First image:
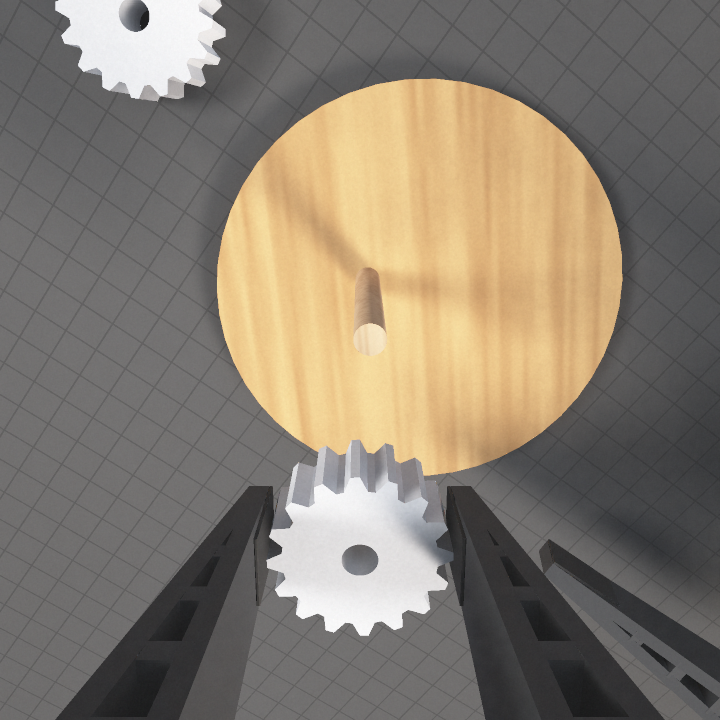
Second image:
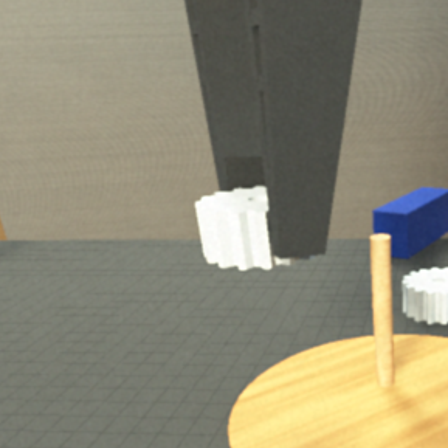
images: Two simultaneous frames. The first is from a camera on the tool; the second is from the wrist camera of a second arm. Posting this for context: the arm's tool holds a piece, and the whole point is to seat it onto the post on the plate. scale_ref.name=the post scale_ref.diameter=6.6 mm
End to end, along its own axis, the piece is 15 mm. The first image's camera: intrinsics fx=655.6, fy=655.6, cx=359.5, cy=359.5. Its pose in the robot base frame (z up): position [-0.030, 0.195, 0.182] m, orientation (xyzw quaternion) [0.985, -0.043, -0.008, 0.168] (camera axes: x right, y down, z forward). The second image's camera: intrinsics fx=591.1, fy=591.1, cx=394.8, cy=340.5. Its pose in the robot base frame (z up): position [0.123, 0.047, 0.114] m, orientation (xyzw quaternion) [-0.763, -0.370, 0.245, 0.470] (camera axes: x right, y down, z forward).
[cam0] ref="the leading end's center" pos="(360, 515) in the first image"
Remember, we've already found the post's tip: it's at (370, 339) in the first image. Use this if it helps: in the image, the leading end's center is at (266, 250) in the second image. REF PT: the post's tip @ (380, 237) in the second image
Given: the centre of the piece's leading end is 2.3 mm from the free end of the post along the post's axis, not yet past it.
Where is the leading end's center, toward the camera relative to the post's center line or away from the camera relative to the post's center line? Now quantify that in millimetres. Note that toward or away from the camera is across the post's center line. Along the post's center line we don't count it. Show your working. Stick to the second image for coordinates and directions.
The second image: leading end at (266, 250), post at (380, 237)
The first image: leading end at (360, 515), post at (370, 339)
Let g be the gap along the axis, d the offset away from the second image's camera, and s the offset to the right in the second image
s ≈ -35.4 mm
In the second image it looks -2.6 mm out along the axis: 0.96 g + 0.27 d + 0.03 s = -2.6
In the first image it looks -3.9 mm across the axis (right is positive): -0.88 d + 0.47 s = -3.9
Solving: g = 2.5 mm, d = -14.5 mm
=> Toward, 14.5 mm

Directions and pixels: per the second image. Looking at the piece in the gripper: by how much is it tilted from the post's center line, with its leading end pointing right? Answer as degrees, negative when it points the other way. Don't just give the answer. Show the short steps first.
Leading end at (266, 250)
10 mm back along its center line: (262, 216)
If it were straight, that would be at (262, 216)
The difference has a component of 0.0 px left
At about 3.5 px/mm, that's 0.0 / 3.5 = 0.0 mm
Its back end leans asin(0.0 / 10) = 0° that way
=> 0

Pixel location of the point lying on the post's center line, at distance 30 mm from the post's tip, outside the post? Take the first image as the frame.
(373, 399)

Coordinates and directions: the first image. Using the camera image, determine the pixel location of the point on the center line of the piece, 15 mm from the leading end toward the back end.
(359, 559)

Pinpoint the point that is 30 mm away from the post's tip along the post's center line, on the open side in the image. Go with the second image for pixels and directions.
(376, 141)

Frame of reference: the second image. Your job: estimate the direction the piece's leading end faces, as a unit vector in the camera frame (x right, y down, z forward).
[0.03, 0.90, 0.44]

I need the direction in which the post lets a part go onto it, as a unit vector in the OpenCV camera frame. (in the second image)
[0.03, 0.90, 0.44]

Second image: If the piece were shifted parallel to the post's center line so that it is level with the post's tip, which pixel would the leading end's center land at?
(267, 257)

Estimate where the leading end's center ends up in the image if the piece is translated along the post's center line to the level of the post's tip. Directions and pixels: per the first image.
(360, 509)

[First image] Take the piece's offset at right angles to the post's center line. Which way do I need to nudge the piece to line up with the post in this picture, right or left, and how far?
Right, 2.6 mm
